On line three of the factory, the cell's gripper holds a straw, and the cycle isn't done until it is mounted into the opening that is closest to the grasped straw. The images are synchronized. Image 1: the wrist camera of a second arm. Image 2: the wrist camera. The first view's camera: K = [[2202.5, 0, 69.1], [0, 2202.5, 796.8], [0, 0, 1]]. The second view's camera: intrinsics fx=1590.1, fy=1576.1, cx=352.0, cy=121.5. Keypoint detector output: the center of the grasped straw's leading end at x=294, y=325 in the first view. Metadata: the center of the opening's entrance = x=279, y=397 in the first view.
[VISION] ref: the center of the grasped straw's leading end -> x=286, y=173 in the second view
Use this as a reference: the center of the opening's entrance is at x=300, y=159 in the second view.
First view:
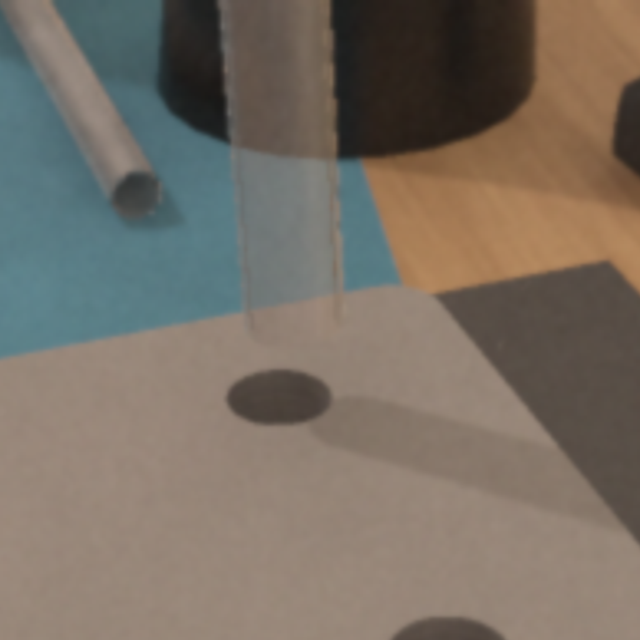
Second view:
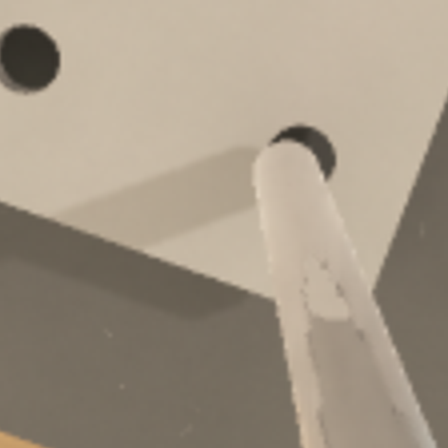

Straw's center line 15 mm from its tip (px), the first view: x=284, y=167
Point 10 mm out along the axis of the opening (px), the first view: x=279, y=302
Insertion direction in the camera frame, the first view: [0.06, 0.74, 0.67]
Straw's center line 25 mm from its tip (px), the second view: x=297, y=212
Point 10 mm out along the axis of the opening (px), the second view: x=297, y=172
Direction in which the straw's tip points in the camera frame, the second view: [-0.10, -0.16, 0.98]
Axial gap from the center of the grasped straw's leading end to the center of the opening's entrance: 8.1 mm
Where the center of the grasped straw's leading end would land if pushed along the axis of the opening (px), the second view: x=289, y=162
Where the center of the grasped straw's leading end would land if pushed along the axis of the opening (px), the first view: x=293, y=402
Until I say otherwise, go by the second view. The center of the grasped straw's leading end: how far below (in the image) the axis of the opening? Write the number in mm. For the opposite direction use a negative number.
0.5
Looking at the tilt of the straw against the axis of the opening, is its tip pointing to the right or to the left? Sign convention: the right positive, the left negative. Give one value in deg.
-6.3
